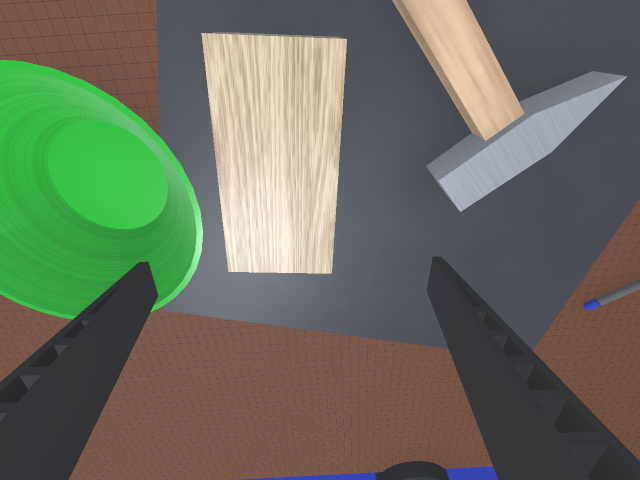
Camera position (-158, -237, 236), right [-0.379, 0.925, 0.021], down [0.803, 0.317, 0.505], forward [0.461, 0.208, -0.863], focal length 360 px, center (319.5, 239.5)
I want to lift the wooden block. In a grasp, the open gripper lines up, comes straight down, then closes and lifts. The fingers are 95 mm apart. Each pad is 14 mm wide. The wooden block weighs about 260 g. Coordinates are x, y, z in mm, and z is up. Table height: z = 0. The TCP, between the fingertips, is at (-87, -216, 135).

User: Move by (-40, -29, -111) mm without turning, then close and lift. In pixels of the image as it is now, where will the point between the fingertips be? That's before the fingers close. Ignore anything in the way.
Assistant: (277, 83)

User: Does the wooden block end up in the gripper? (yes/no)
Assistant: yes

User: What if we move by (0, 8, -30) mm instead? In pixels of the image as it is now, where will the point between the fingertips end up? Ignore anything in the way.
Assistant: (313, 240)

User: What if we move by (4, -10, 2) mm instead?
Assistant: (260, 280)

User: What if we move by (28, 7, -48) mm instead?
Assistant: (290, 267)

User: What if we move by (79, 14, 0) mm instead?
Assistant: (261, 418)
